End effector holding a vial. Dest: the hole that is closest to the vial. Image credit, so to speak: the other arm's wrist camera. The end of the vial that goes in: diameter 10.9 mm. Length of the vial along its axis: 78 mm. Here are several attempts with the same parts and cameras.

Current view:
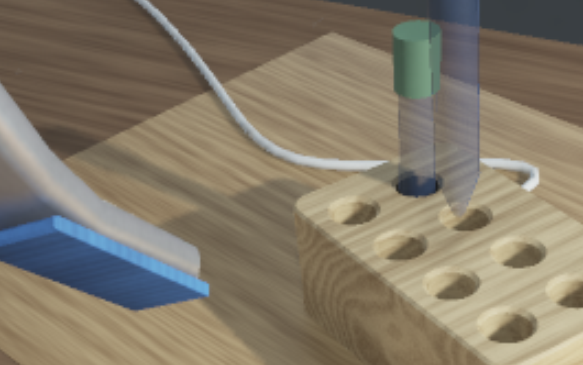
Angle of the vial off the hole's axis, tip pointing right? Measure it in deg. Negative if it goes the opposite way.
+3
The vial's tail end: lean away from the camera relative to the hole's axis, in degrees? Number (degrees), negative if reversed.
+7
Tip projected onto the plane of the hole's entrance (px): (456, 291)
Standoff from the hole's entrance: 2.26 cm

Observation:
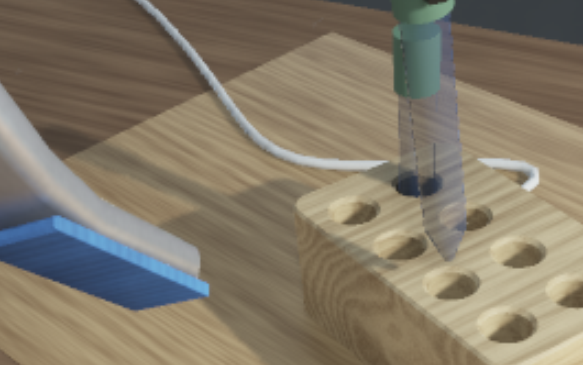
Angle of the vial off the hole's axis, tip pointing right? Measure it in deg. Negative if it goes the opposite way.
+6
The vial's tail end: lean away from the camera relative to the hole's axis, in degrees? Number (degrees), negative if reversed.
-4
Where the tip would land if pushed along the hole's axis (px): (448, 287)
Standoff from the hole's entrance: 0.88 cm

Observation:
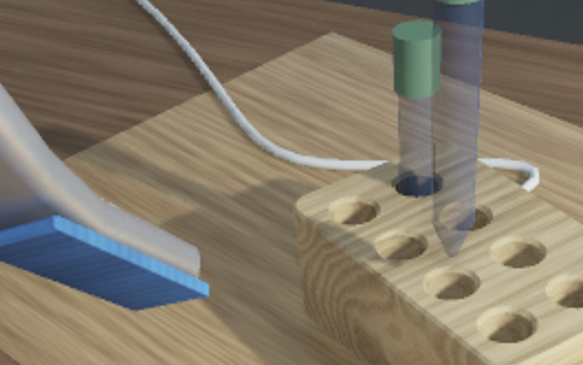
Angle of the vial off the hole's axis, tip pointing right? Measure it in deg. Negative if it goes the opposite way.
0
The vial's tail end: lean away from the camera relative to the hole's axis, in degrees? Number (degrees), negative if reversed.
0
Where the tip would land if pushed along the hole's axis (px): (451, 282)
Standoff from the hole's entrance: 0.87 cm

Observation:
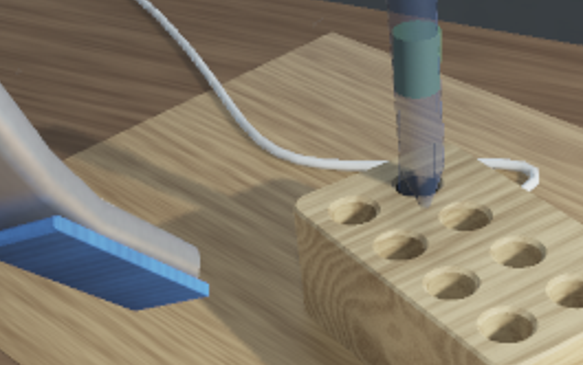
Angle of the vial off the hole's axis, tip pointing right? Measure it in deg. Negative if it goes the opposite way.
+4
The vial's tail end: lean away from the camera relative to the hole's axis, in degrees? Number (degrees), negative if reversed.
+5
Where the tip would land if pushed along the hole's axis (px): (424, 289)
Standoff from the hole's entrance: 2.43 cm

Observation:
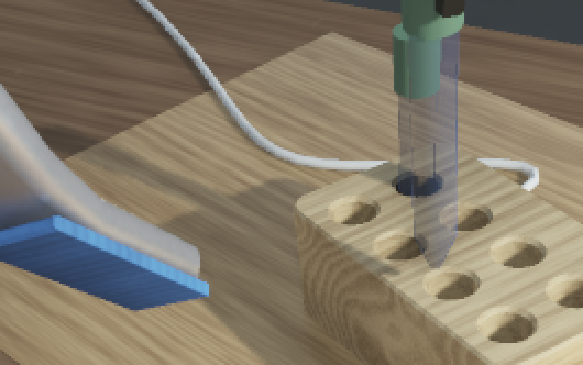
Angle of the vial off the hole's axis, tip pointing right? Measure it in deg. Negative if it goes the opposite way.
+1
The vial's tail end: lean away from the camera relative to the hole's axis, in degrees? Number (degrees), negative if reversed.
-6
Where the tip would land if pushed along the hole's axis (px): (435, 287)
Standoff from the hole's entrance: 0.65 cm

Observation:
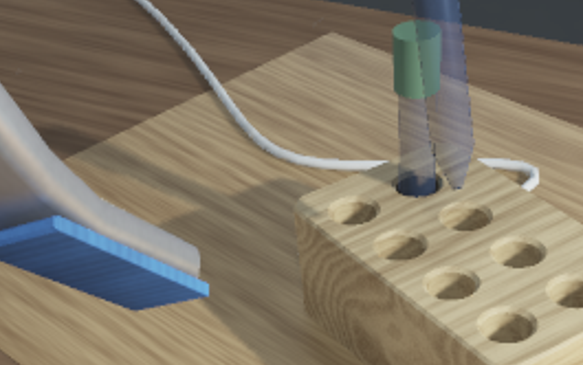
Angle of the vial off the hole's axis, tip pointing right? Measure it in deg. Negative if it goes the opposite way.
+9
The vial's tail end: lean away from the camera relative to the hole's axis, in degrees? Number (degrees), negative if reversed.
+19
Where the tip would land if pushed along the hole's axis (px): (455, 266)
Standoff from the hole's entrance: 2.28 cm

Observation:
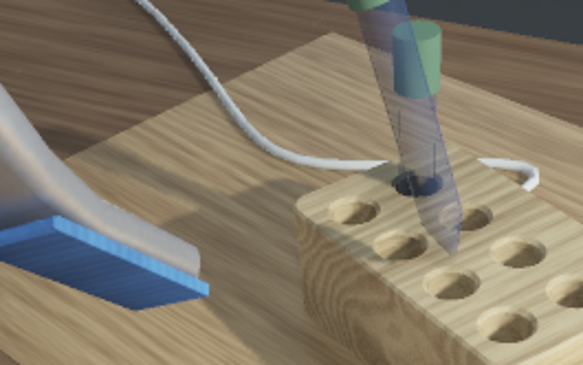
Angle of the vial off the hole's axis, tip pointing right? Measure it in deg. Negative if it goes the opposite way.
+16
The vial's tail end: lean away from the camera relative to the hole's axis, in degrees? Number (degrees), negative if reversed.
+4
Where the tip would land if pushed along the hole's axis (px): (451, 283)
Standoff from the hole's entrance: 0.95 cm

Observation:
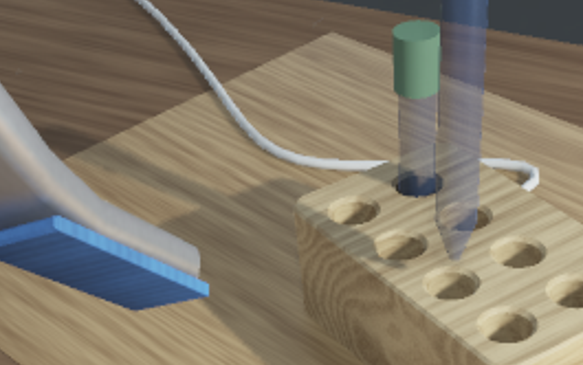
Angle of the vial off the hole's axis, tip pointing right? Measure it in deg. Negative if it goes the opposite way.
-1
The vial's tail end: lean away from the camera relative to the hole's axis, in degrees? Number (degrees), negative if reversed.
+18
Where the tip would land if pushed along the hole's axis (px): (453, 286)
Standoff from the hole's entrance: 0.84 cm
